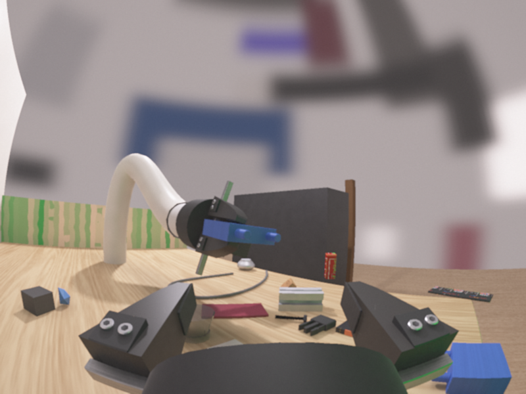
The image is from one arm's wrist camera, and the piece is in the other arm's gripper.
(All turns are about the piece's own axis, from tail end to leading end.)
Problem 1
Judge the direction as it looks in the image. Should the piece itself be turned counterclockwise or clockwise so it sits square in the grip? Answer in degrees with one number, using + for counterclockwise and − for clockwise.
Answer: -12
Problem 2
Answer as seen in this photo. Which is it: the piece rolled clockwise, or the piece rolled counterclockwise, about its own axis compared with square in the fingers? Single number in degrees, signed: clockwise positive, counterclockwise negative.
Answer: -12
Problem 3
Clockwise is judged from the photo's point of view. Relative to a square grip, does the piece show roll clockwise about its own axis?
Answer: No
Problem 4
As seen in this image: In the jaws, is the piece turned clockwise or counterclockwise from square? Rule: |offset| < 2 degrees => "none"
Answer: Counterclockwise
